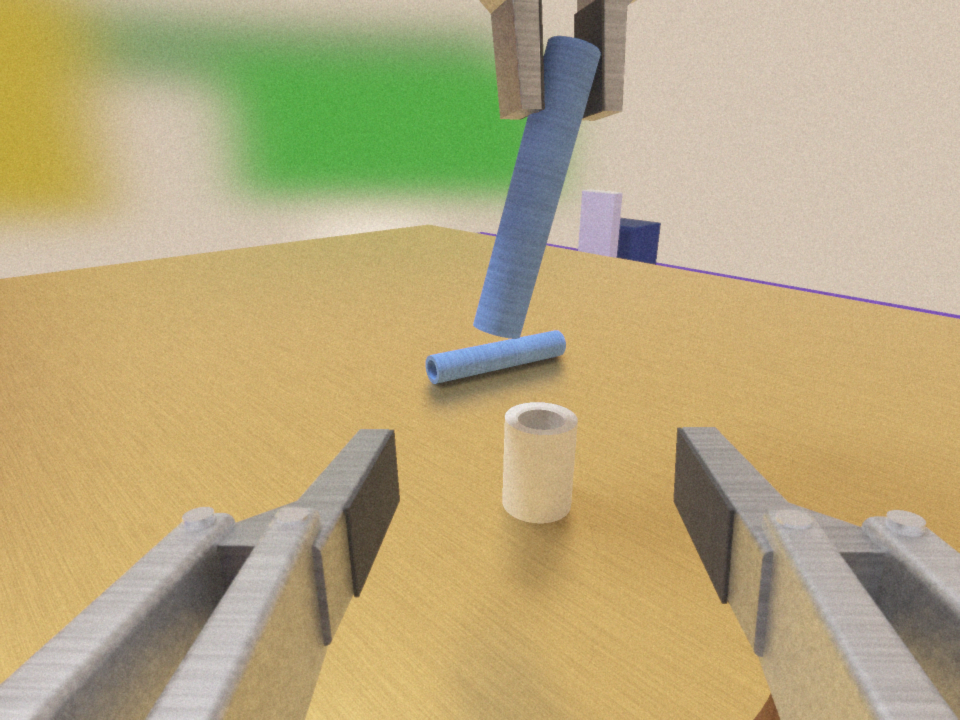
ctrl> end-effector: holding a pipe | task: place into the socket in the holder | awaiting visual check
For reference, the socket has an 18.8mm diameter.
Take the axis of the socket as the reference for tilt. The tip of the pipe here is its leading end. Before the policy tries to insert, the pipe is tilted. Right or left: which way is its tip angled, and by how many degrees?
Left, 13.4 degrees
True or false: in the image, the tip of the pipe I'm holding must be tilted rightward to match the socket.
True
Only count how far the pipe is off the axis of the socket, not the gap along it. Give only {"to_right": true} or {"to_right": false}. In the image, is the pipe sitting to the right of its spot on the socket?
{"to_right": false}
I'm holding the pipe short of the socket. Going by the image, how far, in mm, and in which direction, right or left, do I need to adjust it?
18 mm, right
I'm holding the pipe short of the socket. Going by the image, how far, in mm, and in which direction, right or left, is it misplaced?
18 mm, left
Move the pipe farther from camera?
Yes
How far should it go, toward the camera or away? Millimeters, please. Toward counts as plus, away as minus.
-7 mm
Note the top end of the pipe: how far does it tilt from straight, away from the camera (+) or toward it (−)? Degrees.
7.5°
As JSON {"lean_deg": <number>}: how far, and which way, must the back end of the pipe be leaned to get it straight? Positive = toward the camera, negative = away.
{"lean_deg": 7.5}
